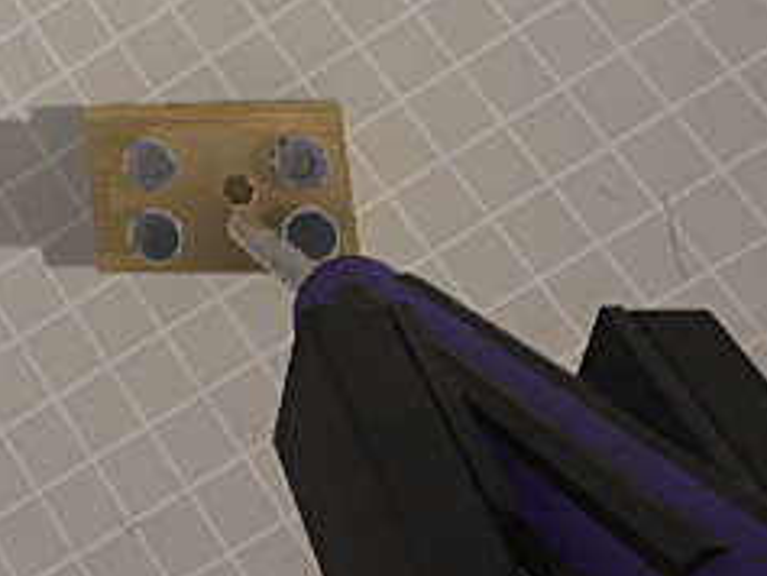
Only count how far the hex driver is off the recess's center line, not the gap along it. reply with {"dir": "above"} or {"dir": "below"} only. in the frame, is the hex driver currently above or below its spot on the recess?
{"dir": "below"}
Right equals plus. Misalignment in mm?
-1.2 mm
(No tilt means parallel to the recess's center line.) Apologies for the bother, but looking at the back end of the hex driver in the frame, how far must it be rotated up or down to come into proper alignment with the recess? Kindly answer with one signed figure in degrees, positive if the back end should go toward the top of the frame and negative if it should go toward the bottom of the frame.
+5°
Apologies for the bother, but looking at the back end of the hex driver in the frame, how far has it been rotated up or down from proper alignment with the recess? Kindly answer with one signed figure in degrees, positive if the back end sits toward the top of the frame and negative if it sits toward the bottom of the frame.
-5°
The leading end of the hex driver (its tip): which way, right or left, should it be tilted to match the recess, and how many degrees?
Right, 9°
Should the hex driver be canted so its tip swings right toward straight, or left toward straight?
Right
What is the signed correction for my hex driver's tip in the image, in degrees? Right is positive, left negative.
9°
